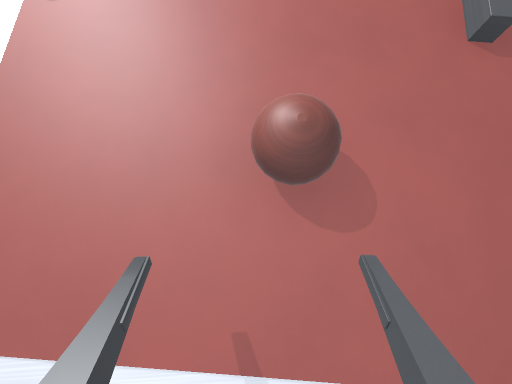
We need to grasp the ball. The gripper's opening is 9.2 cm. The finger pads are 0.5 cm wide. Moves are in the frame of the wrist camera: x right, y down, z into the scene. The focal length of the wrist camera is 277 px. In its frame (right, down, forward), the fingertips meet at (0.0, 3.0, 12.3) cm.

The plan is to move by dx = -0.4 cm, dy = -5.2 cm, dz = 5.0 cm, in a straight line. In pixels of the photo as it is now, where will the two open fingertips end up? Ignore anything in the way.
(175, 155) and (322, 154)

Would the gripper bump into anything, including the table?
Yes.

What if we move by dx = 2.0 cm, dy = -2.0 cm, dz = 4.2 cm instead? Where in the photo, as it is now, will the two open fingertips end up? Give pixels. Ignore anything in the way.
(211, 208) and (367, 207)

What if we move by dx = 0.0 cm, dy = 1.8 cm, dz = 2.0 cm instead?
(165, 285) and (344, 284)

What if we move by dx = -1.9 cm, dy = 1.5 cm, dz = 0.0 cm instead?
(108, 292) and (316, 291)

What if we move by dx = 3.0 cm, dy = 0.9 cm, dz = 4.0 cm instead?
(228, 257) and (385, 256)

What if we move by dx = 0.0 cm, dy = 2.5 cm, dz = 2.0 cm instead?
(165, 298) and (344, 296)

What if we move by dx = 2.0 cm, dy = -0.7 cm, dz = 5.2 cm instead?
(213, 227) and (359, 226)

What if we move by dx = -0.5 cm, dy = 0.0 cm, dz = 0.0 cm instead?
(139, 259) and (347, 258)

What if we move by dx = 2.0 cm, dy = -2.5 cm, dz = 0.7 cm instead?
(199, 201) and (395, 200)
